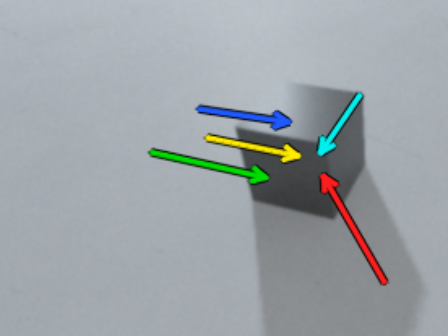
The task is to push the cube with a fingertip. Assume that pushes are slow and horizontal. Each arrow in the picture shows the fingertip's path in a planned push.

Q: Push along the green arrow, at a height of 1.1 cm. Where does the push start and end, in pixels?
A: From (152, 152) to (265, 177)

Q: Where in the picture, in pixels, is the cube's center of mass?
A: (306, 147)

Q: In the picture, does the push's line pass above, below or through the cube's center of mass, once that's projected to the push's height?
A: Below it

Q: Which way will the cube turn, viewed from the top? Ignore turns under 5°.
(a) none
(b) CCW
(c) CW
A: b
